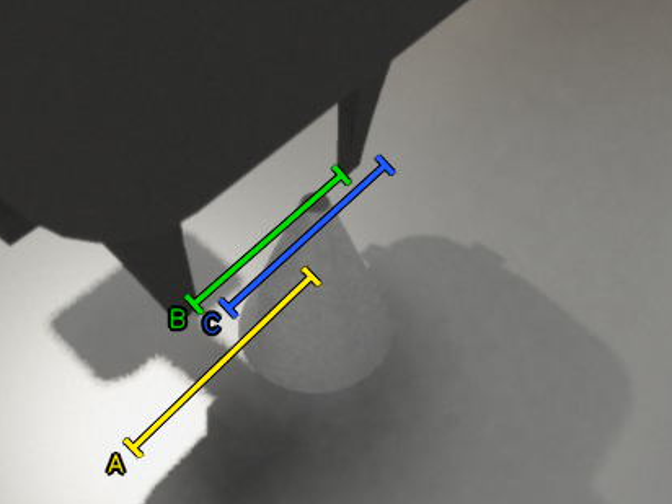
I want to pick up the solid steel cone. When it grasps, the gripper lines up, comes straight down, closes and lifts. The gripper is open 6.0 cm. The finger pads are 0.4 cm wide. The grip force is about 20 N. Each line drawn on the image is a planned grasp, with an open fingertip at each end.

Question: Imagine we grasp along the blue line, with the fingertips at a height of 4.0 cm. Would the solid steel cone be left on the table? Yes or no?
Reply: No
